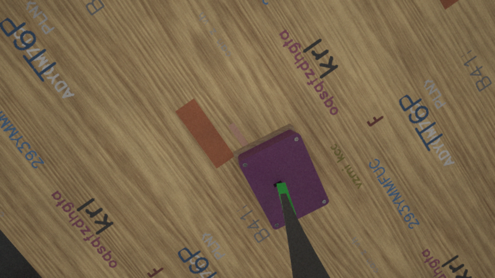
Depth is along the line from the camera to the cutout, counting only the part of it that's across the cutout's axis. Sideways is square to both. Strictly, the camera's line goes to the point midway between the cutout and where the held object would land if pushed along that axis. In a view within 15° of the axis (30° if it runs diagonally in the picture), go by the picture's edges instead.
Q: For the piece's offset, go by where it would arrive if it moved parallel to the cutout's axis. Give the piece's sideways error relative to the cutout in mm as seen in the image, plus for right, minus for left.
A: +2.4 mm
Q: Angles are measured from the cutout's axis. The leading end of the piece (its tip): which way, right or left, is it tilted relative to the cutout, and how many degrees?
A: Right, 8°
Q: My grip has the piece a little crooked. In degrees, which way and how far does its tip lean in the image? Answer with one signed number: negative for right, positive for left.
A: -8°
